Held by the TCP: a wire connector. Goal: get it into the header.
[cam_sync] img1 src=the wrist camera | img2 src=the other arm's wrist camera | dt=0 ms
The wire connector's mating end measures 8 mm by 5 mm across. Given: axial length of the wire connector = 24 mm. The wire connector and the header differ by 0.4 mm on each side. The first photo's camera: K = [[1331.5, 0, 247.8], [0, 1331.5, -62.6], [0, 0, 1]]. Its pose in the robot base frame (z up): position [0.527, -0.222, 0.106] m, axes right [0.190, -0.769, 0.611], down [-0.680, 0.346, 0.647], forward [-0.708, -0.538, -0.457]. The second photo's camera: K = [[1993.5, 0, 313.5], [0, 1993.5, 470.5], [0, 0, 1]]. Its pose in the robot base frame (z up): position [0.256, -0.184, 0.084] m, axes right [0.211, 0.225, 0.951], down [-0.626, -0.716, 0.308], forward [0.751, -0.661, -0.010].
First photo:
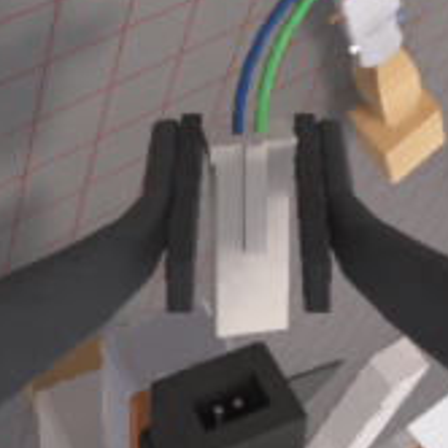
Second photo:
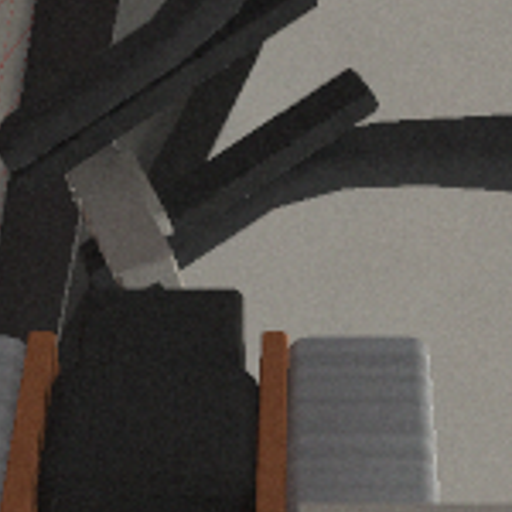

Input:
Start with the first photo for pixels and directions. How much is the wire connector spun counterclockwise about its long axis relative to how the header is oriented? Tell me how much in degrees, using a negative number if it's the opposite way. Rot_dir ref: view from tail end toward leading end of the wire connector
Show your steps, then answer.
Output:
Across its leading end, its midline runs from [213, 326] to [282, 317]
Matched to the header, that would run from [216, 331] to [279, 312]
So it's rolled about 15° clockwise
Answer: -15
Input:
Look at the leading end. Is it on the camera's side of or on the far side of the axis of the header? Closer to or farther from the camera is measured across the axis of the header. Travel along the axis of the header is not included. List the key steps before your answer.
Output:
The first photo: leading end at [248, 321], header at [228, 399]
The second photo: leading end at [160, 301], header at [168, 361]
Let g be the gap along the axis, d the offset away from the first photo's camera, and s the offset to the right in the first photo
s ≈ 1.5 mm
In the first photo it looks 8.4 mm out along the axis: 0.57 g + 0.82 d - 0.01 s = 8.4
In the second photo it looks 5.0 mm out along the axis: 0.64 g - 0.46 d - 0.62 s = 5.0
Solving: g = 11.1 mm, d = 2.5 mm
Answer: far side
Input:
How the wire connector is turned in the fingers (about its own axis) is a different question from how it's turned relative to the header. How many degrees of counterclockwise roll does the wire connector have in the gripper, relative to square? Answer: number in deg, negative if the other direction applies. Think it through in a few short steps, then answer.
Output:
Across its leading end, its midline runs from [213, 326] to [282, 317]
Square in the fingers, that would run from [213, 321] to [283, 321]
So it's rolled about 12° counterclockwise
Answer: 12
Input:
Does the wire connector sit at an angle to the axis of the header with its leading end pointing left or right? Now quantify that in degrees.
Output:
4° right
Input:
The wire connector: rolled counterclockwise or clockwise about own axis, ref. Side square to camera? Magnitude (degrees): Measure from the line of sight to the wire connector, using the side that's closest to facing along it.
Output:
12° counterclockwise
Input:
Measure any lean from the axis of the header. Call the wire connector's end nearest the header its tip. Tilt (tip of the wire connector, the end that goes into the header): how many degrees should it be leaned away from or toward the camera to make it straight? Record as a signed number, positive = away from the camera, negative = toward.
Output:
19°
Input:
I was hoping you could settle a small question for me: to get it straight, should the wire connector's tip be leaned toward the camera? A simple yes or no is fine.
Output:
No
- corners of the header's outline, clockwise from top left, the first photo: [184, 393], [251, 366], [273, 404], [205, 432]
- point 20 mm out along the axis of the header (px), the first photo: [237, 288]
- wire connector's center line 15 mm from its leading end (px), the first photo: [248, 204]
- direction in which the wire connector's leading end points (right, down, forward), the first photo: [0.00, 0.95, 0.30]
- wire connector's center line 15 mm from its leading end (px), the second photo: [118, 218]
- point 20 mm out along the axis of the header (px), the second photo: [181, 215]
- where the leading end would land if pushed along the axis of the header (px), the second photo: [152, 386]
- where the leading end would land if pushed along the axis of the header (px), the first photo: [243, 381]
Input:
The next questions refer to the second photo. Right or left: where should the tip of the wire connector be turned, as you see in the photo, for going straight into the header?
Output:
left
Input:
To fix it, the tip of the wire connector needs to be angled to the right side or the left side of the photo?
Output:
It needs to be angled to the left side.
